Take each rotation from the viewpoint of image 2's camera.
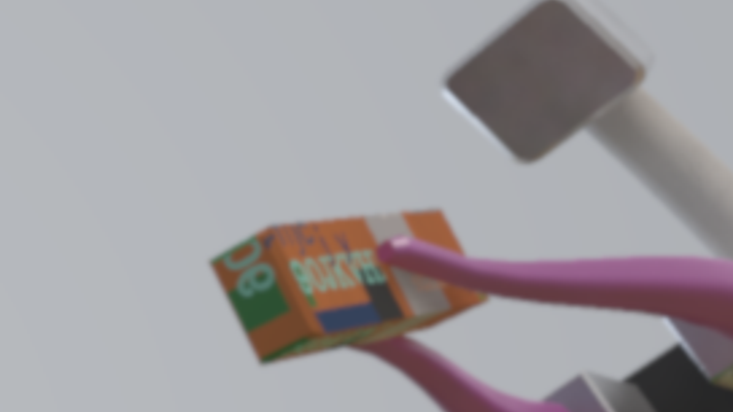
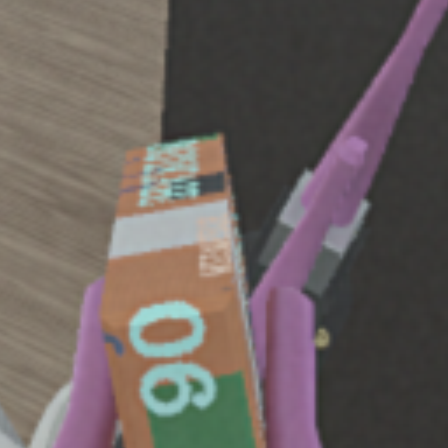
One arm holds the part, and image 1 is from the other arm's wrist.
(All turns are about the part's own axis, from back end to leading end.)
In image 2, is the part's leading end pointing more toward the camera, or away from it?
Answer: Away
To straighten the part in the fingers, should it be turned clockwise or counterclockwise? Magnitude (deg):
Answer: Clockwise, 14°
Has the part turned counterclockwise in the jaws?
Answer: Yes
